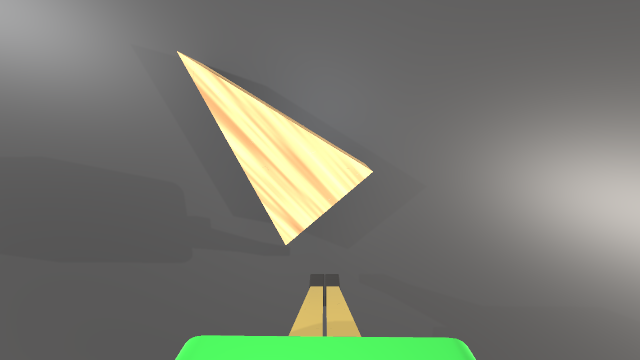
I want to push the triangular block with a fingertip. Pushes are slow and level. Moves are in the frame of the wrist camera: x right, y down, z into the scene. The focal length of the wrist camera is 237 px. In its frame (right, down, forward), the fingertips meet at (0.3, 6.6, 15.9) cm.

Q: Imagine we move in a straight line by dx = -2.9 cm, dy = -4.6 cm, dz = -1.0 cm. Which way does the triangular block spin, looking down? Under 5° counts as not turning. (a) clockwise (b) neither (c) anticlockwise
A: a

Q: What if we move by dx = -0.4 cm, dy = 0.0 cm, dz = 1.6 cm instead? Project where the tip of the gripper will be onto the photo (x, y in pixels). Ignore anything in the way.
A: (318, 269)
